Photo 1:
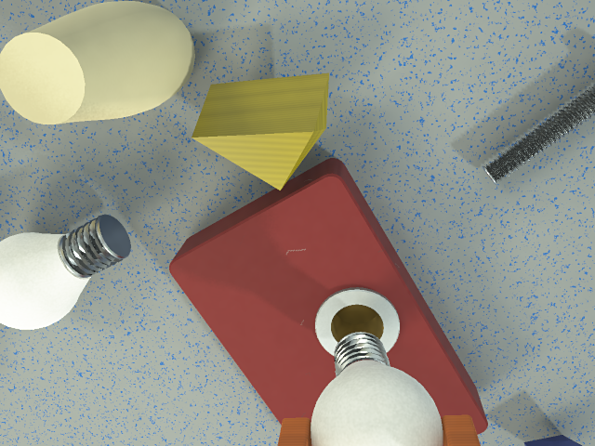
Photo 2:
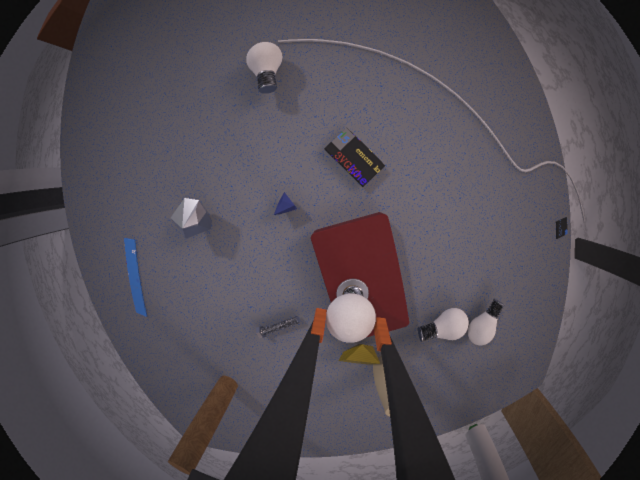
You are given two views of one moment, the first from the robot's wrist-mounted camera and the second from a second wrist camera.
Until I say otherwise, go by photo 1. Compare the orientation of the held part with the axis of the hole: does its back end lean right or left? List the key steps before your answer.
Leading end at [359, 353]
30 mm back along its center line: [372, 413]
If it were straight, that would be at [361, 416]
The difference has a component of 11.0 px right
At about 3.71 px/mm, that's 11.0 / 3.71 = 3.0 mm
Its back end leans asin(3.0 / 30) = 6° that way, so its leading end points left
=> Right
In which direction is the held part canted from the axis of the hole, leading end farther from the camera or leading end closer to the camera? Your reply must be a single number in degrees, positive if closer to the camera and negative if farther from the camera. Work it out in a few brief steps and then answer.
If it were straight, the held part would be seen about 34° from end-on
It's seen about 32° from end-on
Its back end leans 34 - 32 = 2° closer to the camera, so its leading end points farther from the camera
=> -2
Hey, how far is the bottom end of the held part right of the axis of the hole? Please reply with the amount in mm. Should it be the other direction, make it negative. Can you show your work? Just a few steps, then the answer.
Leading end at [359, 353], hole at [357, 327]
Gap along the axis ≈ 9.2 mm
Pushed straight in, it lands at [358, 337]
Its miss has a component of 1.5 px right
Scale that way ≈ 3.01 px/mm
Offset = 1.5 / 3.01 = 0.5 mm
=> 0.5
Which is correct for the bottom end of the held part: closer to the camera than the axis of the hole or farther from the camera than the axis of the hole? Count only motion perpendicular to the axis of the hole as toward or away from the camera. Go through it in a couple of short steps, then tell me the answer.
Photo 1: leading end at [359, 353], hole at [357, 327]
Photo 2: leading end at [353, 294], hole at [352, 294]
Let g be the gap along the axis, d the offset away from photo 1's camera, and s the offset to the right in photo 1
s ≈ 0.5 mm
In photo 1 it looks 8.2 mm out along the axis: 0.52 g + 0.86 d = 8.2
In photo 2 it looks 0.4 mm out along the axis: 0.42 g - 0.85 d - 0.3 s = 0.4
Solving: g = 9.3 mm, d = 3.9 mm
=> Farther
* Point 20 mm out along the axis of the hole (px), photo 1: [357, 362]
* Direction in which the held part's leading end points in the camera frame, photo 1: [-0.01, -0.33, 0.94]
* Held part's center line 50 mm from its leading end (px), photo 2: [349, 328]
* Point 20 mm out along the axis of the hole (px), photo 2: [353, 305]
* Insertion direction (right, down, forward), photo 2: [0.09, -0.20, 0.98]
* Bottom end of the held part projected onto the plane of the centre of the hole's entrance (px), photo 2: [353, 290]
